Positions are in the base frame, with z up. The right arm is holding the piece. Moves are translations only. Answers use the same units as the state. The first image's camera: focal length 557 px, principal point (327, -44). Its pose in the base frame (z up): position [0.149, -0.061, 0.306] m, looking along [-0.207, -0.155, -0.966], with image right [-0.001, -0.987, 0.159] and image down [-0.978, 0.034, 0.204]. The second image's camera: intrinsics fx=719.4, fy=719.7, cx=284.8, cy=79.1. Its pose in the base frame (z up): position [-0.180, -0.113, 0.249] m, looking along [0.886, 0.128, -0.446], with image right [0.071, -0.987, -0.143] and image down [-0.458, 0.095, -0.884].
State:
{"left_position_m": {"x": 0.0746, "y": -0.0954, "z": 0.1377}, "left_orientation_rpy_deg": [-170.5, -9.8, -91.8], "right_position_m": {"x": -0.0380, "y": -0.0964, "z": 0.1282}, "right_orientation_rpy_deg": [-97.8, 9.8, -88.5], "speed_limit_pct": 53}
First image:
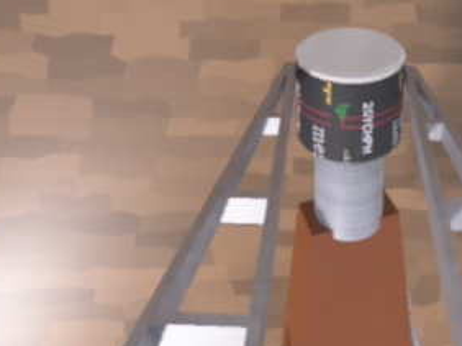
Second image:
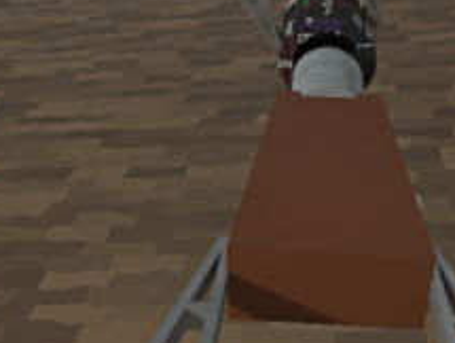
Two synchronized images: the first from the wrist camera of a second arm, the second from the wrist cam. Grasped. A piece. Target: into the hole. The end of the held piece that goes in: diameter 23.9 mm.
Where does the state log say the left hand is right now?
{"x": 0.0746, "y": -0.0954, "z": 0.1377}
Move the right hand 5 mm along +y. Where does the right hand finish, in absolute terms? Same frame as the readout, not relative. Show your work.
Now at {"x": -0.0380, "y": -0.0964, "z": 0.1282}
Move by {"x": 0.0000, "y": 0.0050, "z": 0.0000}
x: -0.0380 + 0.0000 = -0.0380
y: -0.0964 + 0.0050 = -0.0914
z: 0.1282 + 0.0000 = 0.1282
Final answer: {"x": -0.0380, "y": -0.0914, "z": 0.1282}
